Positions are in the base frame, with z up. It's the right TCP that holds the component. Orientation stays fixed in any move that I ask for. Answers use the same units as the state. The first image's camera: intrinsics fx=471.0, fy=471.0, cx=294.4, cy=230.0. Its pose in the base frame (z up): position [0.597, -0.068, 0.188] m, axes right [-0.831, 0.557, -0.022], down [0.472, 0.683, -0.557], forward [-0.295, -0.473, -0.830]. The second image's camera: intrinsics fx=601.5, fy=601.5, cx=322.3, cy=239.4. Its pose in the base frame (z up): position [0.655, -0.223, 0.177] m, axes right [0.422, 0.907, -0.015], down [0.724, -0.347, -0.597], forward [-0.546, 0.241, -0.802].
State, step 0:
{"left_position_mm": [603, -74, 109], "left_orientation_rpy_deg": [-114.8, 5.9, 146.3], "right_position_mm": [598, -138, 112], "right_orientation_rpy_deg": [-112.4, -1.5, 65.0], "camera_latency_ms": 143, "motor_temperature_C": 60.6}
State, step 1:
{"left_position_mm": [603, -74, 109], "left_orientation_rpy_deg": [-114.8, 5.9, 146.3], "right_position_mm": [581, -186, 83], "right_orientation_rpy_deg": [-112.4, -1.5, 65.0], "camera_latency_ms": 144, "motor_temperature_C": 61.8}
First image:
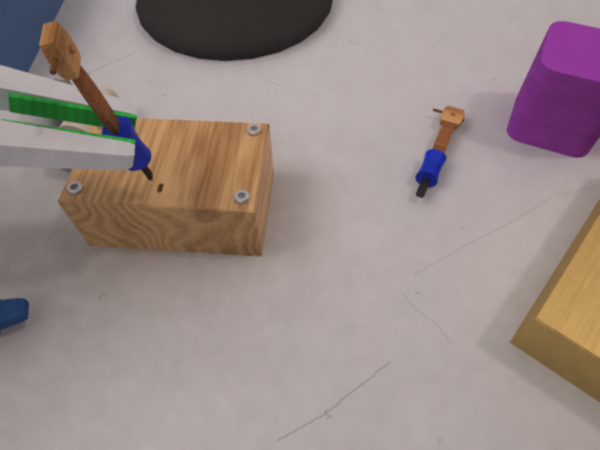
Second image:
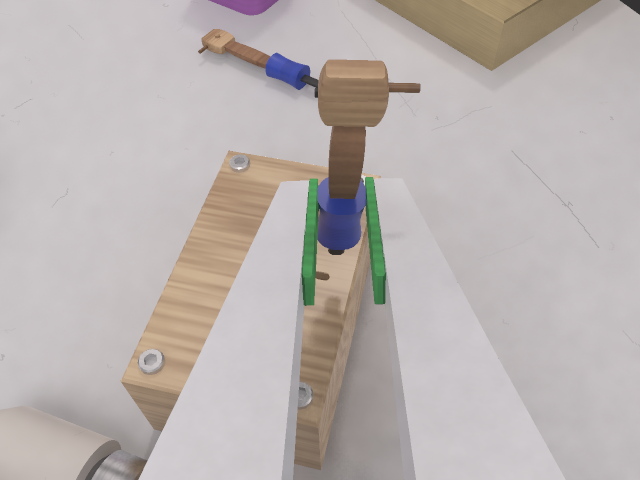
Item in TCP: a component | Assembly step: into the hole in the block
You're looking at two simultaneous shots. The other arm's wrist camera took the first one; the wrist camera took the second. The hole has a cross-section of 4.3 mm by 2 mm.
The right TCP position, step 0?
[598, -138, 112]

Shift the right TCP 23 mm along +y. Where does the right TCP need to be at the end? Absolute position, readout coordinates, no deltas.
[581, -163, 83]
